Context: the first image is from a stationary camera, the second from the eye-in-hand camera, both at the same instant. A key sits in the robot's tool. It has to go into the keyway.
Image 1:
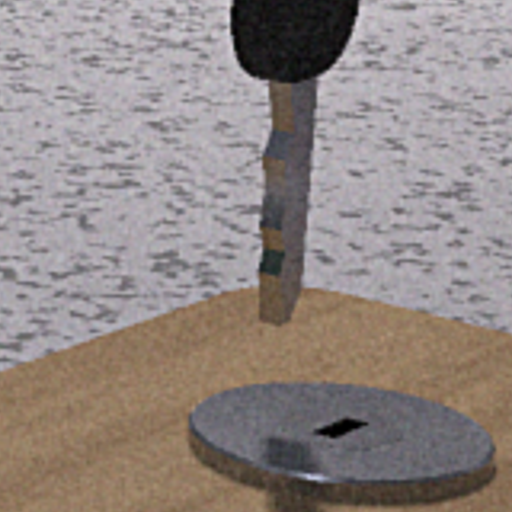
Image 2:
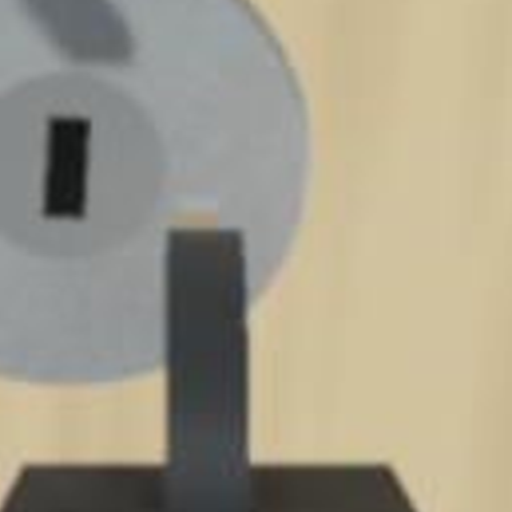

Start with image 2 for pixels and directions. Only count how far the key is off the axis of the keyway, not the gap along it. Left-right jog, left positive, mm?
8.3 mm
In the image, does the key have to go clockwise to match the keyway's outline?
Yes.
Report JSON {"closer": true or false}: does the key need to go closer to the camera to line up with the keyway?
{"closer": false}
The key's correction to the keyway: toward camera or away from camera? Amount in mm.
Away from camera, 1.0 mm.
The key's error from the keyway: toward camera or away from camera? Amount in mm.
Toward camera, 1.0 mm.
